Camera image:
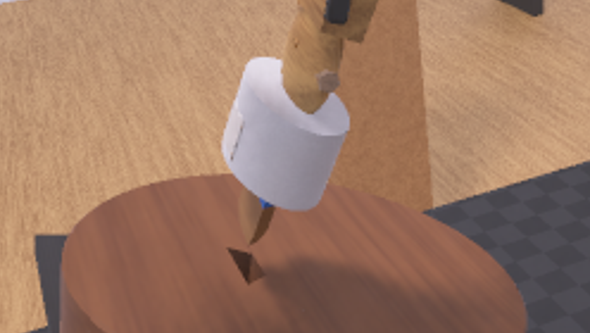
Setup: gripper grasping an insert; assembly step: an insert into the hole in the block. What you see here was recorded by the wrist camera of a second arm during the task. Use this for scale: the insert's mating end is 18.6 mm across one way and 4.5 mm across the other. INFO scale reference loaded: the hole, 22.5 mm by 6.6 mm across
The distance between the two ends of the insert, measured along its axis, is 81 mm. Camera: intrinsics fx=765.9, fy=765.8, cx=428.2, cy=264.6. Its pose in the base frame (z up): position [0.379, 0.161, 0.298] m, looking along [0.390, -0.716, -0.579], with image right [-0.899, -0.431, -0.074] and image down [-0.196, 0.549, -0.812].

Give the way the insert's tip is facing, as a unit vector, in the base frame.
[0.39, 0.26, -0.88]
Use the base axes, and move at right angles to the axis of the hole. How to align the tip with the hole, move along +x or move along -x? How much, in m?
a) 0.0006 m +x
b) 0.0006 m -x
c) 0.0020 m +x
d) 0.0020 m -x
c
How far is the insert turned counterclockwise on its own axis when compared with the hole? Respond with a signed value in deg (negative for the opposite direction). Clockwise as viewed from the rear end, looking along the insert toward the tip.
-3
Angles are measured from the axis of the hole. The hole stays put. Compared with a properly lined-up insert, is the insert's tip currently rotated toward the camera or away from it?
The tip is rotated 6° away from the camera.
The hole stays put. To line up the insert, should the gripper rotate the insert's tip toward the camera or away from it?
Rotate the tip 6° toward the camera.
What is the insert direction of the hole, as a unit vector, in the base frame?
[0.20, 0.27, -0.94]
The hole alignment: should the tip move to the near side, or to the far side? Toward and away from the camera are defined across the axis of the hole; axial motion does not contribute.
Far side
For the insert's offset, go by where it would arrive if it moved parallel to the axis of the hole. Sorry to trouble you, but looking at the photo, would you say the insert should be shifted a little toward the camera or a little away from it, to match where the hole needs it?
away
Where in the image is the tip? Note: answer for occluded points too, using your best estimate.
[248, 233]
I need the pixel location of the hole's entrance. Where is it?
[247, 264]
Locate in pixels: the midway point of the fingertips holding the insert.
[327, 7]
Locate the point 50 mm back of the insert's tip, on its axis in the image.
[306, 69]
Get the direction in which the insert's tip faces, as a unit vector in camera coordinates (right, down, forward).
[-0.40, 0.79, 0.47]
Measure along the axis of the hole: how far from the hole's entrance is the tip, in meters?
0.0123 m
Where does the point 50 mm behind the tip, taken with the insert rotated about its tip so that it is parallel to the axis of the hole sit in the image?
[273, 54]
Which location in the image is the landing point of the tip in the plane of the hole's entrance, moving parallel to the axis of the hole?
[243, 272]
